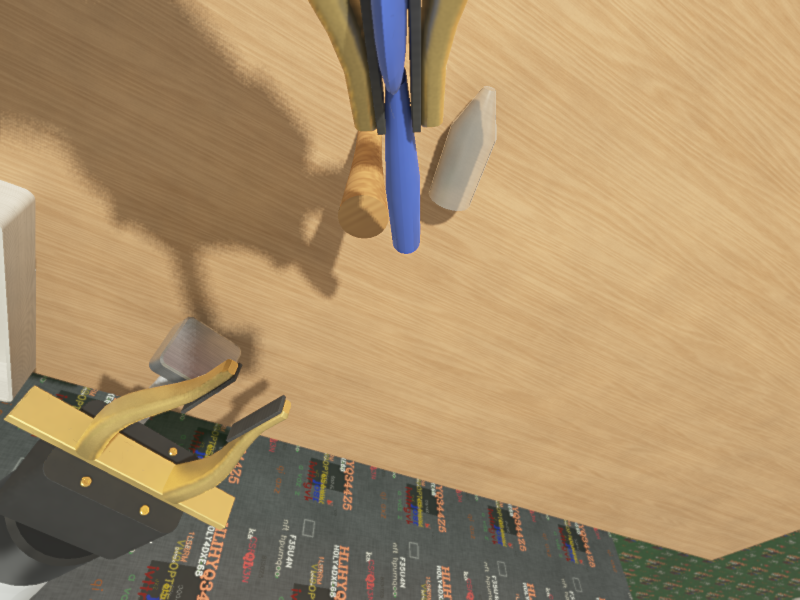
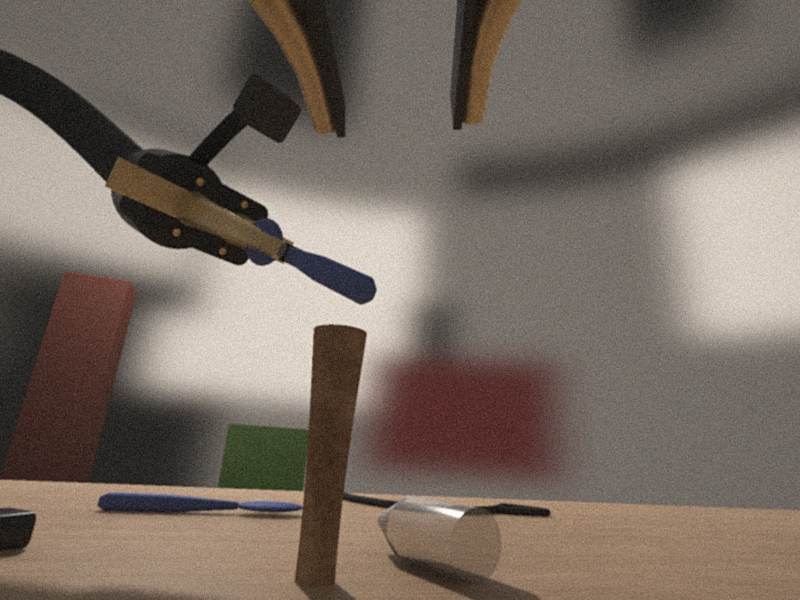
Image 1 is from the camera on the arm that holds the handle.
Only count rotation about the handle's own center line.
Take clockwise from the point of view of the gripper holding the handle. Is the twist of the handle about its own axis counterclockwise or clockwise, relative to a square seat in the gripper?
clockwise
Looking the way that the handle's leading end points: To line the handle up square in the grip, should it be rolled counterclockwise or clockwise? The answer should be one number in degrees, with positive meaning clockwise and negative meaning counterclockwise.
-5
